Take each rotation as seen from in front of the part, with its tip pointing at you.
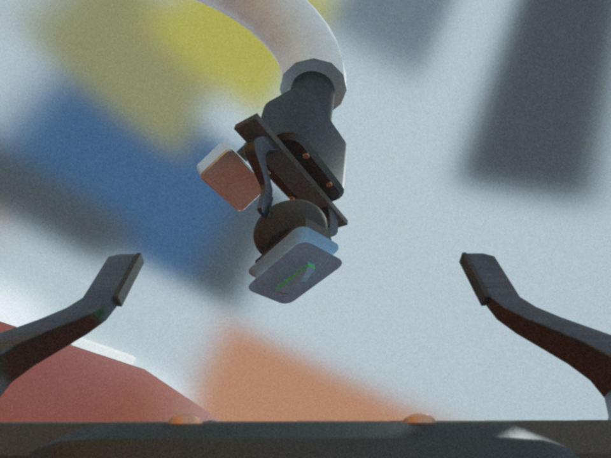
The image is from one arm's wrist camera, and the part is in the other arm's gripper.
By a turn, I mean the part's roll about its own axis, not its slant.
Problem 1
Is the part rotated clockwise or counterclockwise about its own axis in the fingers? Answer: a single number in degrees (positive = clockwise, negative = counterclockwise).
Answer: -15
